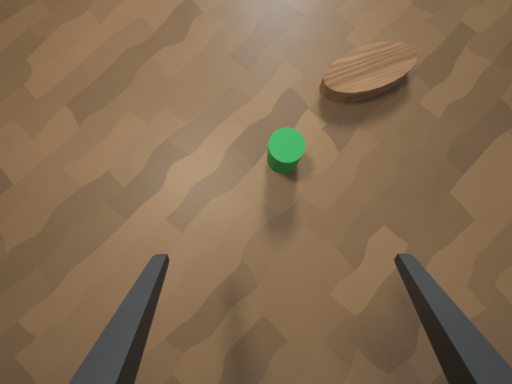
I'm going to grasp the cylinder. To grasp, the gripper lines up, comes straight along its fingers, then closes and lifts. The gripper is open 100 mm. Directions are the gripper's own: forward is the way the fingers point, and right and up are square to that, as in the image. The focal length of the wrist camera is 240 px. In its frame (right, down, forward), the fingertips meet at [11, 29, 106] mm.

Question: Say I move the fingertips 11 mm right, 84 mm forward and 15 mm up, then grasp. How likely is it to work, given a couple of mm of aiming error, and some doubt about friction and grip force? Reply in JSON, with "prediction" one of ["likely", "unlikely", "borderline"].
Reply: {"prediction": "borderline"}
